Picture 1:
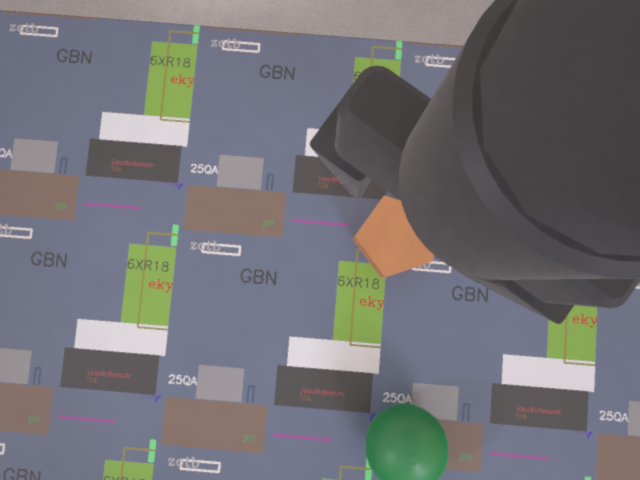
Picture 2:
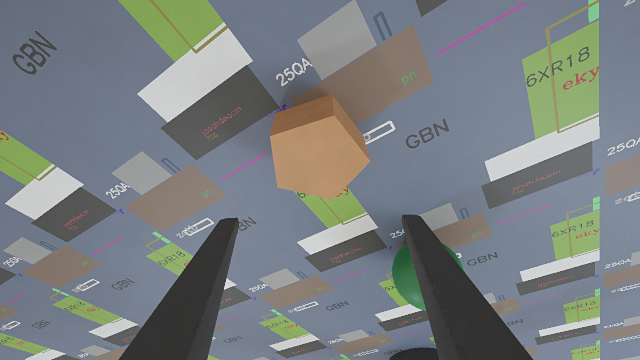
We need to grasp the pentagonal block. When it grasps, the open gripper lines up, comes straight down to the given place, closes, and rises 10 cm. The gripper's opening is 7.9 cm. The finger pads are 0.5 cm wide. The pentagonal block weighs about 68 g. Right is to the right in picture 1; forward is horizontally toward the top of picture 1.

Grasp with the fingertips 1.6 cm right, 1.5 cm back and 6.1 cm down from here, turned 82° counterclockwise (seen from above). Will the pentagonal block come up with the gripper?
No.
